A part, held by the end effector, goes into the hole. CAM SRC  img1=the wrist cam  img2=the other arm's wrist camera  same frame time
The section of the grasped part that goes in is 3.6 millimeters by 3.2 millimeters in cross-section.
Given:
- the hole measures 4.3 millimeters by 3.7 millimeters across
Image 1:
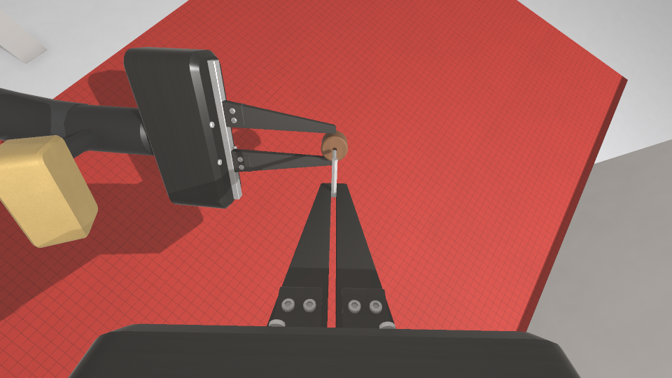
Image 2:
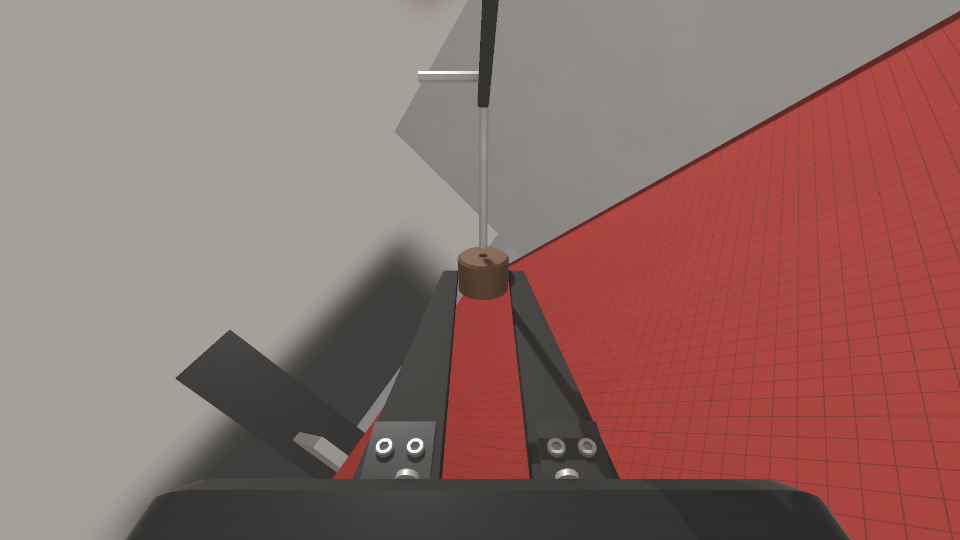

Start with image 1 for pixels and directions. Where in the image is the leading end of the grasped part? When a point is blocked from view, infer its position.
(334, 151)
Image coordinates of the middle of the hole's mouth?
(334, 149)
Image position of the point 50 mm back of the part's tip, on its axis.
(333, 180)
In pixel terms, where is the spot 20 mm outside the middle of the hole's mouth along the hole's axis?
(334, 159)
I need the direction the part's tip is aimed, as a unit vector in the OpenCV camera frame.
[0.00, -0.51, 0.86]
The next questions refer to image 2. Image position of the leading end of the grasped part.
(483, 247)
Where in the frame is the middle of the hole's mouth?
(483, 255)
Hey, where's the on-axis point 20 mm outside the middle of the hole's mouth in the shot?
(483, 212)
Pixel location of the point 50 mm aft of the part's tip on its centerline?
(483, 126)
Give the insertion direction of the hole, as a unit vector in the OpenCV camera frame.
[0.00, 0.89, 0.46]
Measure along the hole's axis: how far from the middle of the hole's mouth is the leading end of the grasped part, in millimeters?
4.1 mm
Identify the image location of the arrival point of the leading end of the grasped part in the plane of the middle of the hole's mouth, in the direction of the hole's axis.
(483, 255)
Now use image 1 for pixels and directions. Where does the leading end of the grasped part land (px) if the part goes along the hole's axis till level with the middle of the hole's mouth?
(334, 149)
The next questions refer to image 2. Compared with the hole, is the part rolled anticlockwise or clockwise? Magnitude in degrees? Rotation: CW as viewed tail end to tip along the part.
Hard to tell from this view: somewhere between 30 degrees clockwise and 25 degrees anticlockwise. I'd look again from closer, or from another side.
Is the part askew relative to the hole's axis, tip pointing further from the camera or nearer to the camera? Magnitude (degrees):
0 degrees
